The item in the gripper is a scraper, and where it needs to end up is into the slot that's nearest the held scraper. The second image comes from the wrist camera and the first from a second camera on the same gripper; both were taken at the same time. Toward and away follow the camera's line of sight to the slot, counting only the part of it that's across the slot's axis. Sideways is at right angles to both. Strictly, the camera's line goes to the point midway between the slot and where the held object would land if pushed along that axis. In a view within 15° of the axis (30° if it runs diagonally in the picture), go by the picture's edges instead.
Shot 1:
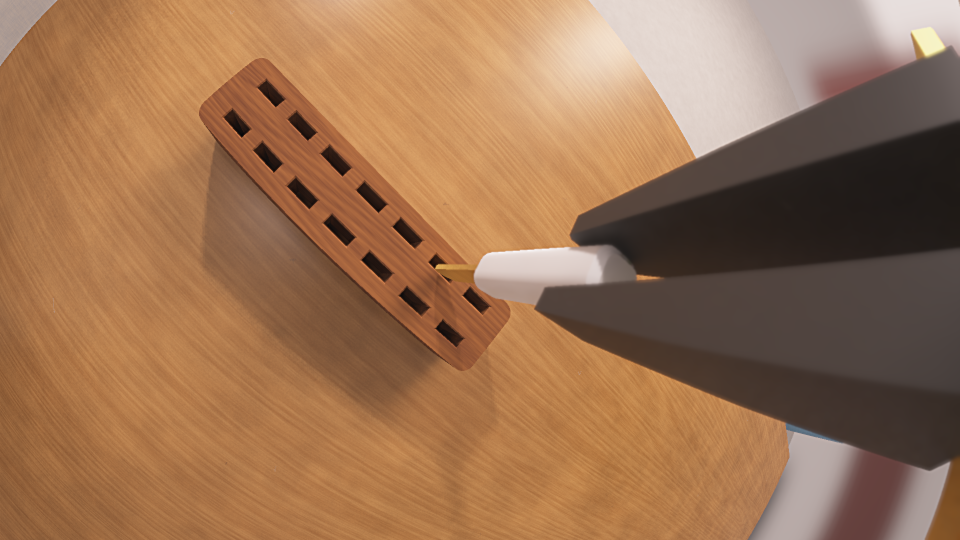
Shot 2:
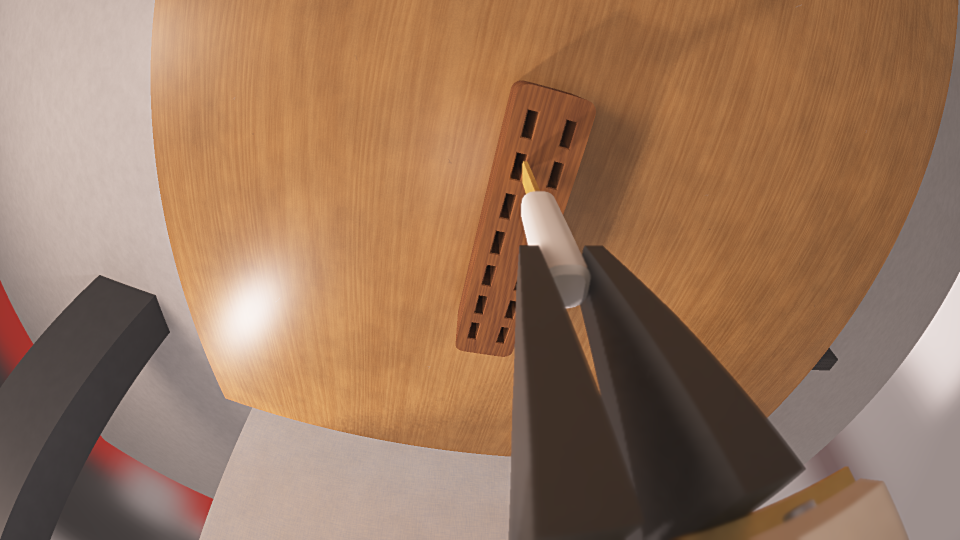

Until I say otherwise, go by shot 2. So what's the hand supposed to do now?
Roll the scraper 13° clockwise, as seen from its tail end. Shift the scraper 2.3 mm to the left and 1.3 mm nearer to the camera. Then guide it straight in.
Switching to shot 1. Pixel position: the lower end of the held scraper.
(441, 272)
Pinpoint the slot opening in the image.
(443, 268)
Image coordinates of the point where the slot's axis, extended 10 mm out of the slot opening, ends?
(450, 269)
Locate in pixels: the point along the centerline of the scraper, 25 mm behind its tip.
(459, 273)
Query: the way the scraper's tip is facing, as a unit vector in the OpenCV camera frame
[-0.43, -0.01, 0.90]
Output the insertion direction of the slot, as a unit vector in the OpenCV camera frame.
[-0.43, -0.01, 0.90]
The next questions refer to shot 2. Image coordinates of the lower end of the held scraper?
(523, 168)
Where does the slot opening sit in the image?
(518, 166)
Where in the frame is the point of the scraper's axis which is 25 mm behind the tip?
(528, 182)
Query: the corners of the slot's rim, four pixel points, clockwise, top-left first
(517, 152), (527, 154), (520, 180), (510, 178)
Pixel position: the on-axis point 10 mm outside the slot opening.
(520, 172)
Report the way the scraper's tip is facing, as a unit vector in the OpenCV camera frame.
[0.00, -0.55, 0.84]
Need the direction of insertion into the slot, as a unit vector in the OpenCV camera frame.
[0.00, -0.55, 0.84]
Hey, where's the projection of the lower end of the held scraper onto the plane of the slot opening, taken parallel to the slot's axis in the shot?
(523, 167)
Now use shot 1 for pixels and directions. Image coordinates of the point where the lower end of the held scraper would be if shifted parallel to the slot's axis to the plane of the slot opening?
(440, 272)
